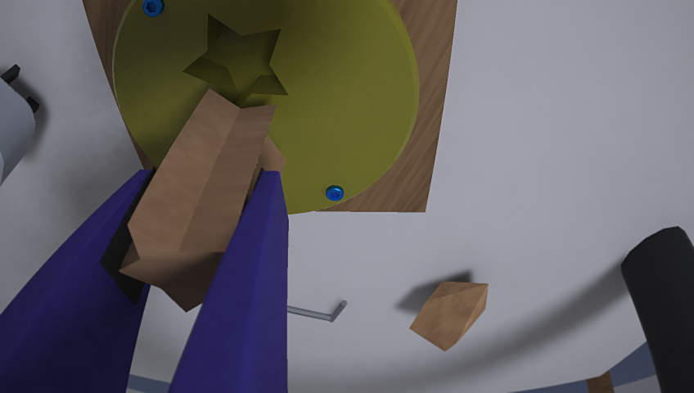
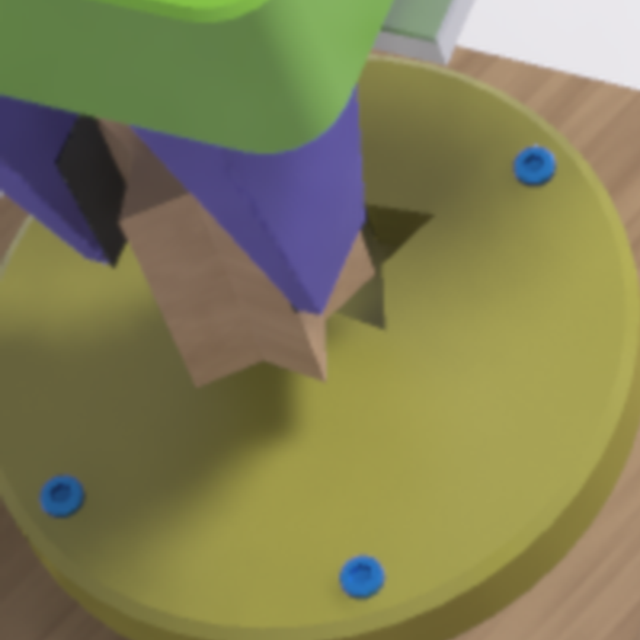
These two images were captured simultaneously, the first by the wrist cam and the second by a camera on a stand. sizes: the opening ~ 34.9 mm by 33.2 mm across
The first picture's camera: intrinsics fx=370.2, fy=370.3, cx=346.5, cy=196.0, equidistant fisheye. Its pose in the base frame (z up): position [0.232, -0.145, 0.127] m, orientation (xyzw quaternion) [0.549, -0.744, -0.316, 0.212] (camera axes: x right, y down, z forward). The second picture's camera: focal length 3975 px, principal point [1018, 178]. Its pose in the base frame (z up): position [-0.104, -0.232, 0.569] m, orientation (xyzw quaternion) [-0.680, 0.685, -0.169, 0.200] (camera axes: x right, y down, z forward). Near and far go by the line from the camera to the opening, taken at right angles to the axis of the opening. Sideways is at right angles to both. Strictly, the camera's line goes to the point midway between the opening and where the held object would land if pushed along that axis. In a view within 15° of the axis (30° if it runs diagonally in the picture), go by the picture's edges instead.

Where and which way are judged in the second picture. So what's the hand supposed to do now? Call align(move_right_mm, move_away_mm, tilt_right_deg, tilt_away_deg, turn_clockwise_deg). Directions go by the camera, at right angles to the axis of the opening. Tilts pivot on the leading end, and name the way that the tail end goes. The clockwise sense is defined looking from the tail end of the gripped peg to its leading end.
align(11.0, 12.8, 0, 0, 0)
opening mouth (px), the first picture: [236, 66]
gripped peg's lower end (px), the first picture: [237, 134]
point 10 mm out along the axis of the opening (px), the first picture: [226, 81]
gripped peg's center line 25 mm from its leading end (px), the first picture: [212, 193]
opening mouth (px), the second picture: [323, 249]
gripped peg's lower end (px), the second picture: [268, 306]
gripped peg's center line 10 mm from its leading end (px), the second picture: [255, 274]
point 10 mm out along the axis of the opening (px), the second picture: [310, 218]
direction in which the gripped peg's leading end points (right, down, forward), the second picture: [0.04, 0.51, 0.86]
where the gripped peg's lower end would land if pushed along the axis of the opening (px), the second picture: [284, 341]
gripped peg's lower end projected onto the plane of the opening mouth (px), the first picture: [246, 113]
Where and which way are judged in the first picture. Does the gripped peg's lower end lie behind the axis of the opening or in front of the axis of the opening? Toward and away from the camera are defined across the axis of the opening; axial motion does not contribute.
behind
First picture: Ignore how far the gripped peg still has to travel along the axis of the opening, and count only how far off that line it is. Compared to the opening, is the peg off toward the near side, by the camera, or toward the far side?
Toward the far side, 14 mm.
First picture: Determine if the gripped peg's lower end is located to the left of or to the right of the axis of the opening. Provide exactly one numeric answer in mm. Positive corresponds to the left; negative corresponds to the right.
-10
